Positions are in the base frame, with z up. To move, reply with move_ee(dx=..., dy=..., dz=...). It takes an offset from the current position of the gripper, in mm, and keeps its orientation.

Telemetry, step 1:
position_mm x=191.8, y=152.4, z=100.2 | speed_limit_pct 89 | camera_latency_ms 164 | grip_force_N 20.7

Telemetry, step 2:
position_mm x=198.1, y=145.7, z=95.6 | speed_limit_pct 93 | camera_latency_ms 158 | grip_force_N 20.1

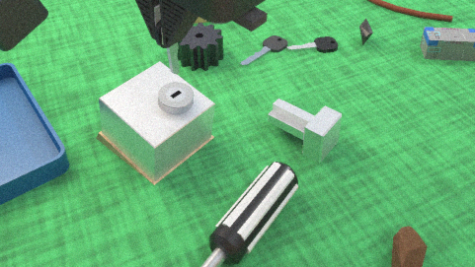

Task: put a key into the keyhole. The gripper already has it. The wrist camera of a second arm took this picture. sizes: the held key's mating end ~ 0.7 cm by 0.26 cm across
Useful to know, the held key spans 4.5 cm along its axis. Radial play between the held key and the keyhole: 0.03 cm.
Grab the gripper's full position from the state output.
x=198.1, y=145.7, z=95.6
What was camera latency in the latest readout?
158 ms
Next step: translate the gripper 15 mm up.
move_ee(dx=0.0, dy=0.0, dz=15.0)
